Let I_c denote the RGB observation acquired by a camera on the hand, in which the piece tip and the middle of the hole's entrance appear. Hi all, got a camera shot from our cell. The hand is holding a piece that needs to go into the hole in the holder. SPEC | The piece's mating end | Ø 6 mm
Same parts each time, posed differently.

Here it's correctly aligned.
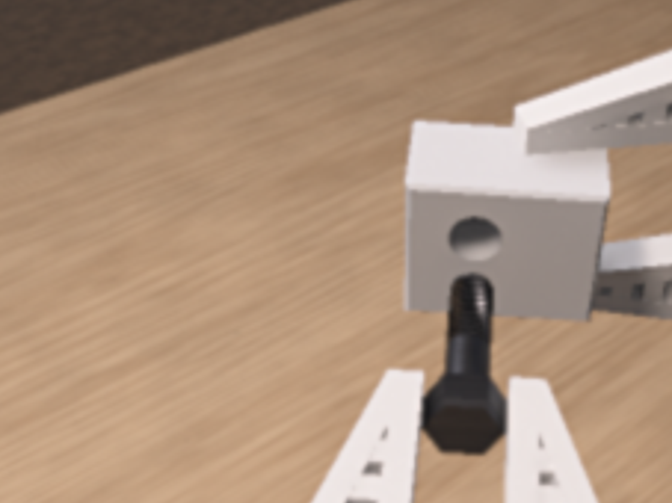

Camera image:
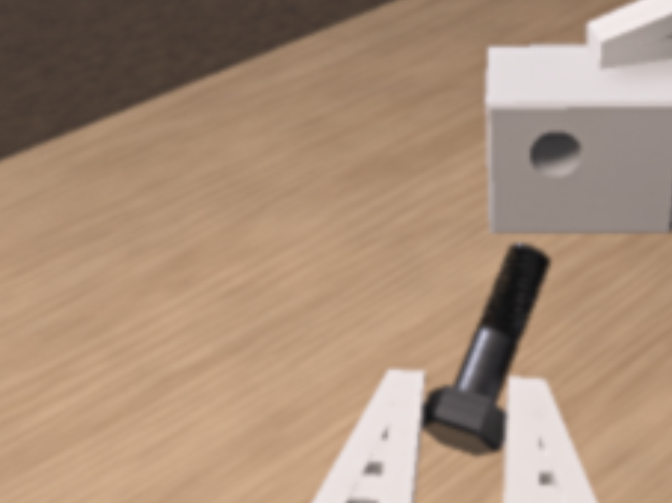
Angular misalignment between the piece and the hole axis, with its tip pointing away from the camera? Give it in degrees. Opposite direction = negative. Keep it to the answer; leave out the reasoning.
-25

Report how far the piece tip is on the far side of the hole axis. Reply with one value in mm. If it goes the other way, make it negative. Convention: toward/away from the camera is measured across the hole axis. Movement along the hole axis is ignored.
-1.9

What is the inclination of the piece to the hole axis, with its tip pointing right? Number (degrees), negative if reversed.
20

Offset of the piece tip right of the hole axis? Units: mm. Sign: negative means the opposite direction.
-3.6

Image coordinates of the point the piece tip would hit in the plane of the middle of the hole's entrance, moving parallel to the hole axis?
(530, 143)

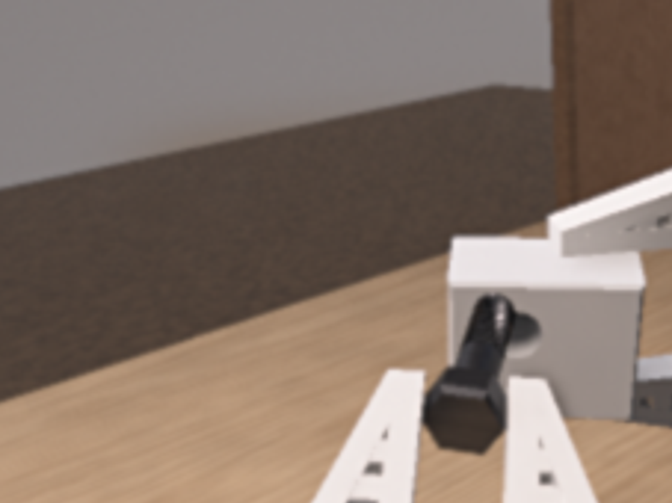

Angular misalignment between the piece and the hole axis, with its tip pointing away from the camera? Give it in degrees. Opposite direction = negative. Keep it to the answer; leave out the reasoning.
-4

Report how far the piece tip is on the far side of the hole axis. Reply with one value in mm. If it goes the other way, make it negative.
-7.6

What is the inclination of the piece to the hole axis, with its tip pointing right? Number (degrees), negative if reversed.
7

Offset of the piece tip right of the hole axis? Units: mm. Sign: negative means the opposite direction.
-3.1

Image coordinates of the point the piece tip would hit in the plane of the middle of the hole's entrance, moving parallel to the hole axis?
(496, 286)
